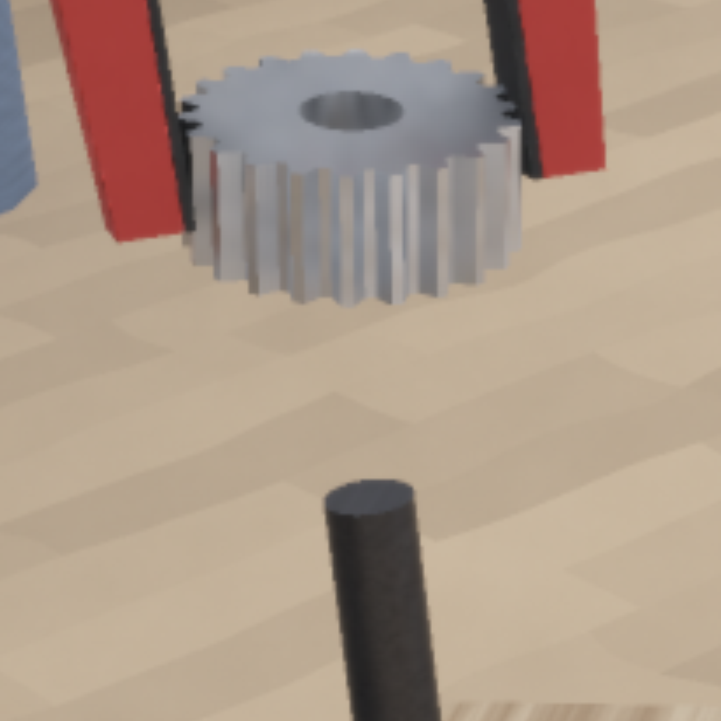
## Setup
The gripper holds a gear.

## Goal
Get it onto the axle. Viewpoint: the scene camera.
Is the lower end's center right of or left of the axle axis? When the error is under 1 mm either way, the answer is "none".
Right
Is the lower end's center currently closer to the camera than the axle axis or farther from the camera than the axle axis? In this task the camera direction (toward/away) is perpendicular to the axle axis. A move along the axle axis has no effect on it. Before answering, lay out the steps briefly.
Lower end at (352, 236), axle at (368, 496)
Gap along the axis ≈ 31.7 mm
Pushed straight on, it lands at (388, 523)
Its miss has a component of 28.4 px closer to the camera
Scale that way ≈ 3.76 px/mm
Offset = 28.4 / 3.76 = 7.6 mm
Final answer: Closer
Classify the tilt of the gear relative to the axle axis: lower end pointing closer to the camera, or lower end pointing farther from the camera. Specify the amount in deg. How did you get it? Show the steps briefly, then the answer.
If it were straight, the gear would be seen about 71° from end-on
It's seen about 66° from end-on
Its tail end leans 71 - 66 = 5° closer to the camera, so its lower end points farther from the camera
Final answer: Farther, 5°
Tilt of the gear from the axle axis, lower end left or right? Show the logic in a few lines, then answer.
Lower end at (352, 236)
10 mm back along its center line: (351, 144)
If it were straight, that would be at (341, 142)
The difference has a component of 10.2 px right
At about 10.16 px/mm, that's 10.2 / 10.16 = 1.0 mm
Its tail end leans asin(1.0 / 10) = 6° that way, so its lower end points left
Final answer: Left
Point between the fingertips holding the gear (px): (356, 199)
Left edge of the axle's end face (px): (323, 502)
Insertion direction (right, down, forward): [0.04, 0.91, 0.42]
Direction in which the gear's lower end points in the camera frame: [-0.07, 0.88, 0.47]
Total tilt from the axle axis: 7°
